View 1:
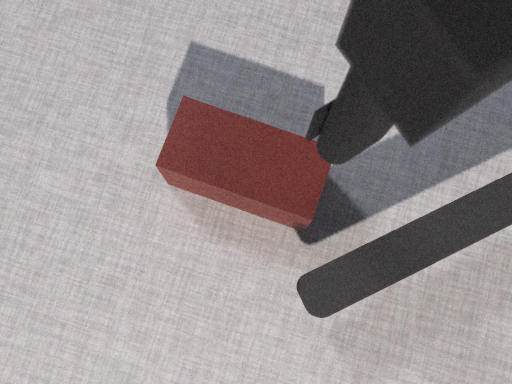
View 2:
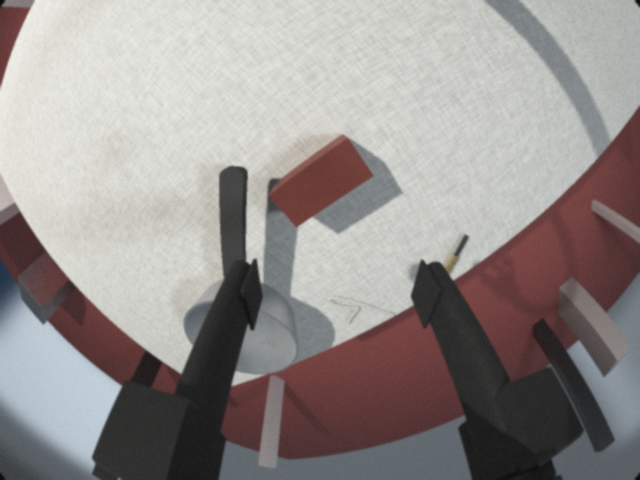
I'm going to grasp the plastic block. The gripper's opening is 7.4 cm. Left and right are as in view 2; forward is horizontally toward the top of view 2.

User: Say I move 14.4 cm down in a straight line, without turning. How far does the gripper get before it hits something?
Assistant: About 10.9 cm
